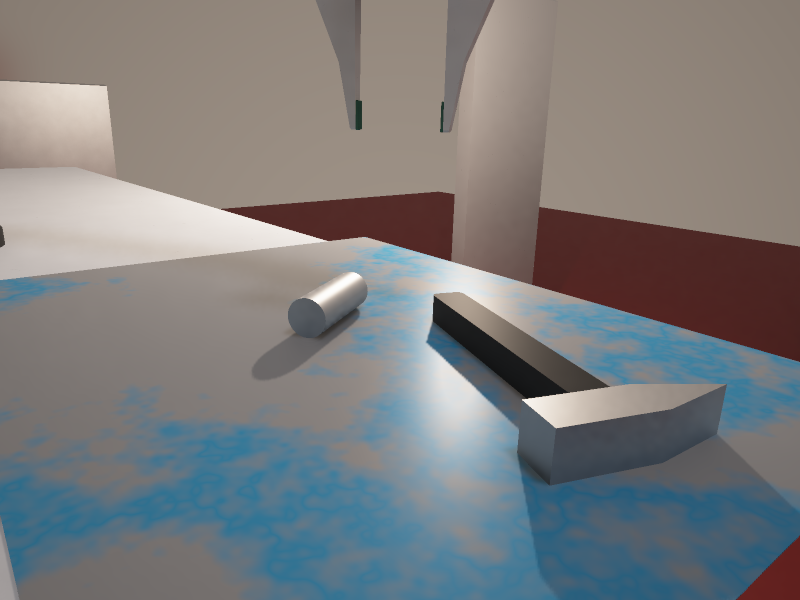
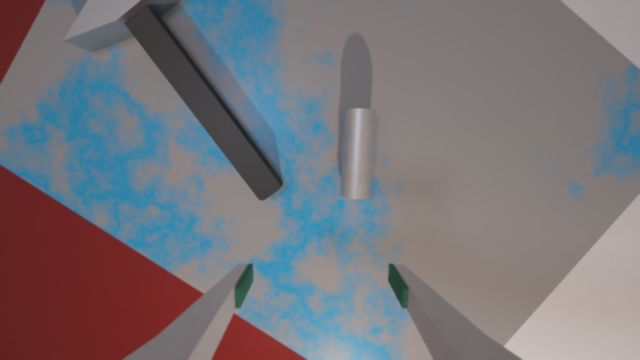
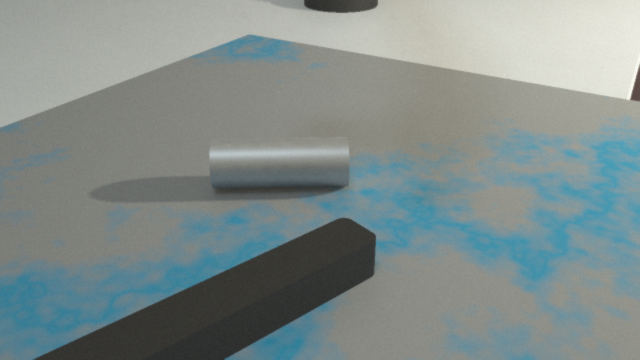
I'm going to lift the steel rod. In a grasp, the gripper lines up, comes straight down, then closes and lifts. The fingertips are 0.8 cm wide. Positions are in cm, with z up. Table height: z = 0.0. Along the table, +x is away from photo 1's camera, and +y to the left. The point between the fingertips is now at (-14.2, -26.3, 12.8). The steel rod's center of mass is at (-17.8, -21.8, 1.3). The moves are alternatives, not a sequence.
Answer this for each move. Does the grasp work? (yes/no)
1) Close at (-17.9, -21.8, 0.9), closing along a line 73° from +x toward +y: yes
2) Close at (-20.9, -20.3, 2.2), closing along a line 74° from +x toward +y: no
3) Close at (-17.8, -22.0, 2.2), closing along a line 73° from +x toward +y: no
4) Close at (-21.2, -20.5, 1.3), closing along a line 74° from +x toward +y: yes
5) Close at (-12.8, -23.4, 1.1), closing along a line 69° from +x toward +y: no
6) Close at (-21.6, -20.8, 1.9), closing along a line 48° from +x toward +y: no
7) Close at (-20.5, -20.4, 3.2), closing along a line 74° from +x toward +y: no
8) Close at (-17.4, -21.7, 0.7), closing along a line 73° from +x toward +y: yes
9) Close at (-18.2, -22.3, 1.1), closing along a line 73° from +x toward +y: yes
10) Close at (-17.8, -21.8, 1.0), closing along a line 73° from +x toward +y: yes
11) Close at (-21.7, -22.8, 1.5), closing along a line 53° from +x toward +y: no
